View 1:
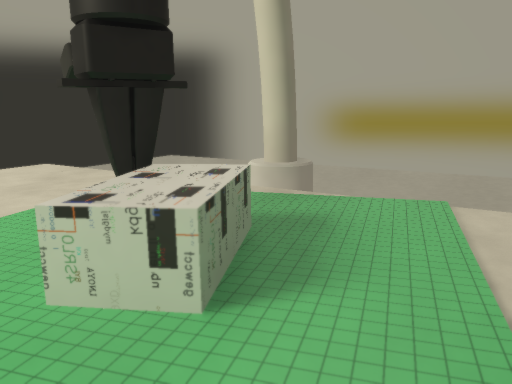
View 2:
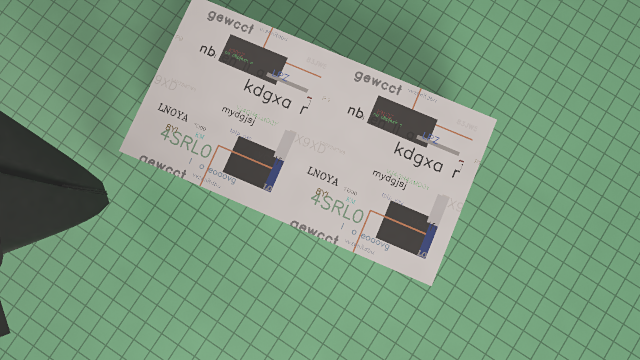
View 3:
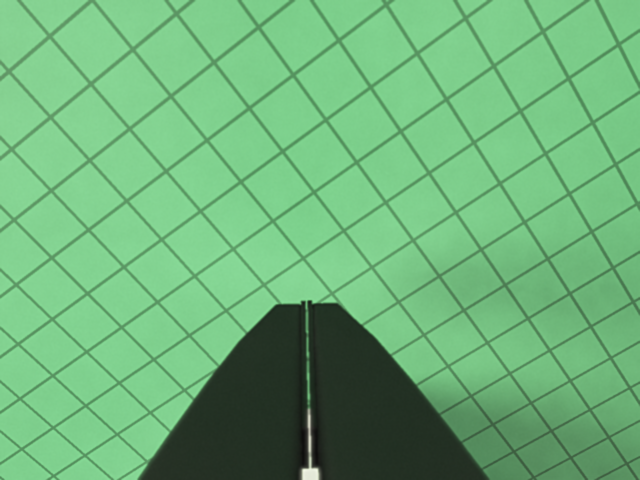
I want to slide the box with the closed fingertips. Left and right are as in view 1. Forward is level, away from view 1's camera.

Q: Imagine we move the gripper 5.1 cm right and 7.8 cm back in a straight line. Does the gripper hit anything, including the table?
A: Yes
